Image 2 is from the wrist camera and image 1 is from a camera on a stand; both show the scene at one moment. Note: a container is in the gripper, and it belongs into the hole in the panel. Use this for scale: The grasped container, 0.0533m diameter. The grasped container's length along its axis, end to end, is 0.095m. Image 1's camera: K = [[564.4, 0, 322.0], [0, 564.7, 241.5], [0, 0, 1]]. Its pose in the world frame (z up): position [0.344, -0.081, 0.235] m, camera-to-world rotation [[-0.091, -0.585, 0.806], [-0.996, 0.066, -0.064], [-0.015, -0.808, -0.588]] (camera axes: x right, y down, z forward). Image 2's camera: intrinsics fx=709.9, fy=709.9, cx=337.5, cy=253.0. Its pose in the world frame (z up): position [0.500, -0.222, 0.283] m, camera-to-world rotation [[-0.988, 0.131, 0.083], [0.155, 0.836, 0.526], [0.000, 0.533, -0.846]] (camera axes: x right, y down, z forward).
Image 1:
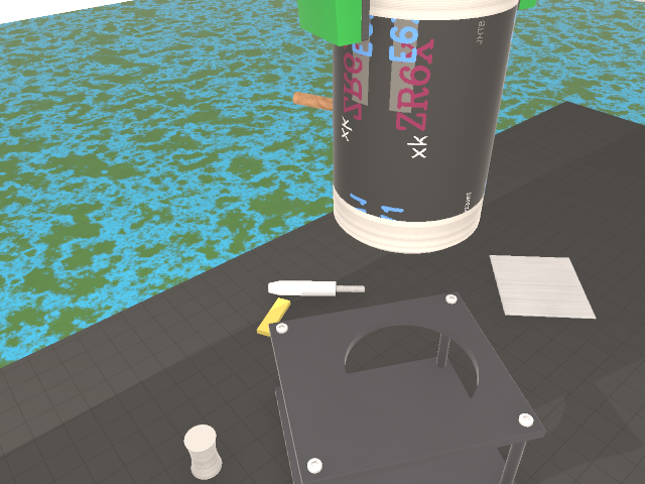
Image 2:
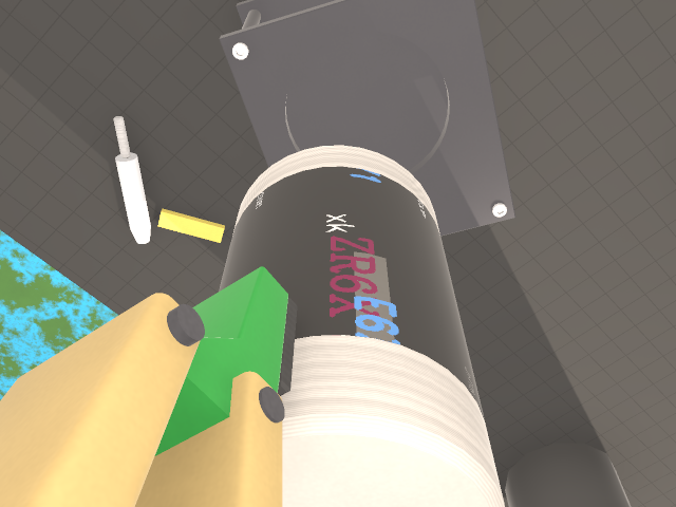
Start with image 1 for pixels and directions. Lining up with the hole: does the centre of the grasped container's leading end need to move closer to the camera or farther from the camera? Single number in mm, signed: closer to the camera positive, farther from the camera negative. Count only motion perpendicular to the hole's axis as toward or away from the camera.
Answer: 10

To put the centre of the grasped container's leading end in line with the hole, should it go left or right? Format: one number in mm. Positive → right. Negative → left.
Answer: 8

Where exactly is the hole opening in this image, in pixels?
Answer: [410, 364]

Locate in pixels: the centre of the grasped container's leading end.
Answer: [405, 213]

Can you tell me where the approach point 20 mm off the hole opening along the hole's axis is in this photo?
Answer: [414, 331]

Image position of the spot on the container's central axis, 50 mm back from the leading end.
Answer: [416, 81]

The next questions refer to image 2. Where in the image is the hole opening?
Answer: [367, 114]

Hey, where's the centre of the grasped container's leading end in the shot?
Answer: [336, 234]

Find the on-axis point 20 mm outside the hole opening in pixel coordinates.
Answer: [369, 136]

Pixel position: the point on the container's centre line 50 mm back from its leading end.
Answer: [336, 357]

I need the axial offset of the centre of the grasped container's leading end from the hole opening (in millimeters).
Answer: 70 mm

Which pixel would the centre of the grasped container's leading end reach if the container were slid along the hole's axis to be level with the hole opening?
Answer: [336, 132]

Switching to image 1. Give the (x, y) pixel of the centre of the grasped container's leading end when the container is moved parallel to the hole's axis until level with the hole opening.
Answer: [393, 345]
